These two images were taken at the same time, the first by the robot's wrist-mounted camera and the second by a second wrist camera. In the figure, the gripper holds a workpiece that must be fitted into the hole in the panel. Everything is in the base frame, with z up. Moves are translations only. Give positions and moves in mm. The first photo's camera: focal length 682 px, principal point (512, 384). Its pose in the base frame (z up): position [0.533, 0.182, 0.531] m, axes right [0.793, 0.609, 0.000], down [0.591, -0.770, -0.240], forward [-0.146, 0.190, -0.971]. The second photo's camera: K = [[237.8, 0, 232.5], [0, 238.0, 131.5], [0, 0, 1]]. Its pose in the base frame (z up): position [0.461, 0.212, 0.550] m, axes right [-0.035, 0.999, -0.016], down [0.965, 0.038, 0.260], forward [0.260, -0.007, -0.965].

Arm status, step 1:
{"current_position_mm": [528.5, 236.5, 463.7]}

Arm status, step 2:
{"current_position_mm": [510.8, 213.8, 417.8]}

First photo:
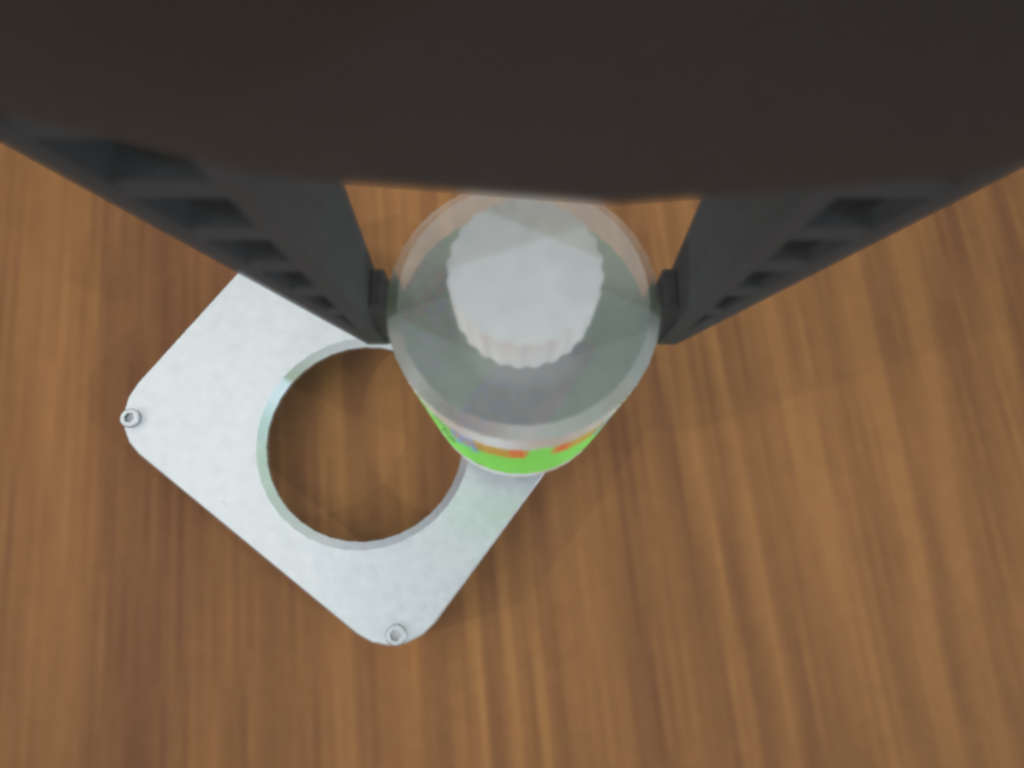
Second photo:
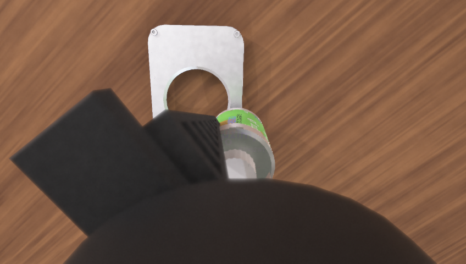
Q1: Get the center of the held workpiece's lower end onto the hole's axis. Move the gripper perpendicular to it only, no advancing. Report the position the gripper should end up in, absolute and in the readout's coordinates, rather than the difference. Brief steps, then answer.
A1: Now at [510.8, 213.8, 417.8]
Move by [-23.5, -32.3, 0.0]
x: 510.8 - 23.5 = 487.3
y: 213.8 - 32.3 = 181.5
z: 417.8 + 0.0 = 417.8
Answer: [487.3, 181.5, 417.8]
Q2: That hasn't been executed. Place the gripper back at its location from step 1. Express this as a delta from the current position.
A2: [17.7, 22.7, 45.9]
